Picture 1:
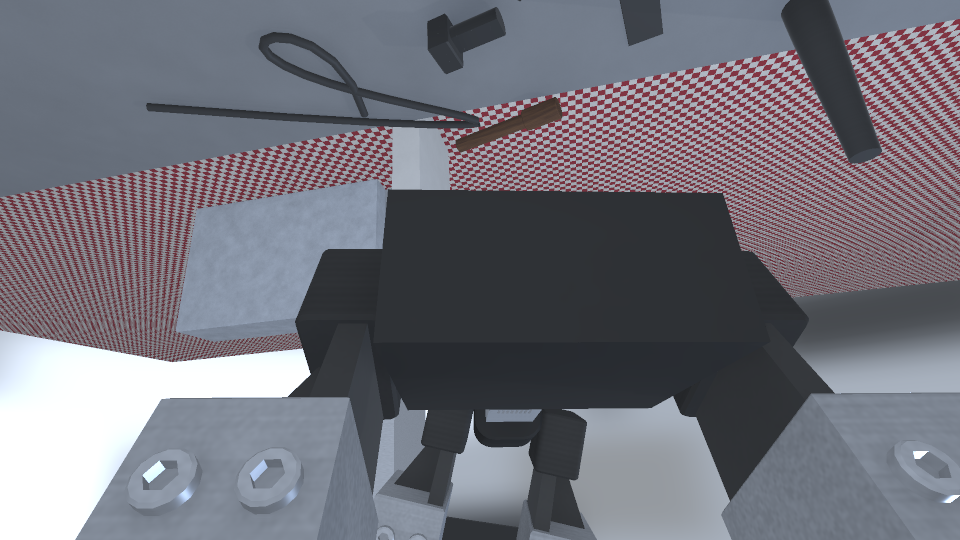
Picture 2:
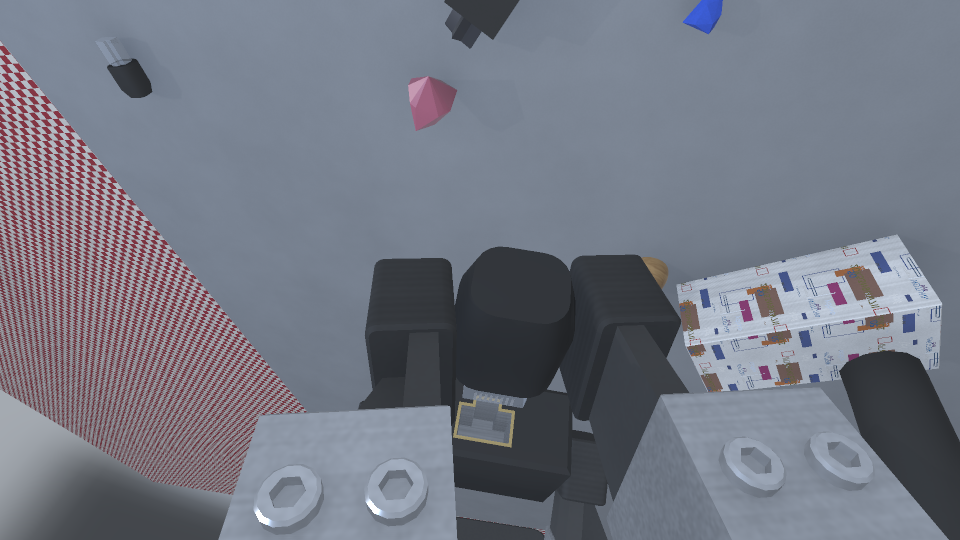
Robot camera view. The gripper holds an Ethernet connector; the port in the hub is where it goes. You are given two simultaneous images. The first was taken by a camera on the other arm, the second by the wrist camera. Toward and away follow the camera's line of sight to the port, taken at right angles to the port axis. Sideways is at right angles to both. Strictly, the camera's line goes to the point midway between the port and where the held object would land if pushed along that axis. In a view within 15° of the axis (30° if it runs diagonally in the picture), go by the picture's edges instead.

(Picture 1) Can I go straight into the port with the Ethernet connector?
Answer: Yes. It's lined up and straight, so push it straight in.
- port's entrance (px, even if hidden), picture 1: [528, 365]
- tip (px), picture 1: [514, 394]
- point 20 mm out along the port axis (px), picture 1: [516, 391]
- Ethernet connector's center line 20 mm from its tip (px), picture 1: [506, 412]
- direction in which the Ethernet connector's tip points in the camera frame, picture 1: [0.04, -0.47, -0.88]
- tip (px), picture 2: [494, 387]
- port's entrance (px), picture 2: [484, 423]
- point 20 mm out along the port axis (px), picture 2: [492, 392]
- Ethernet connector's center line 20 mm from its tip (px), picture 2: [507, 339]
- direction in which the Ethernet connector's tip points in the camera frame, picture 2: [-0.07, 0.58, 0.81]
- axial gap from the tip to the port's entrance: 23 mm
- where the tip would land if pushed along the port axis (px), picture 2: [484, 423]
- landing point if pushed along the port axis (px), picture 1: [528, 365]
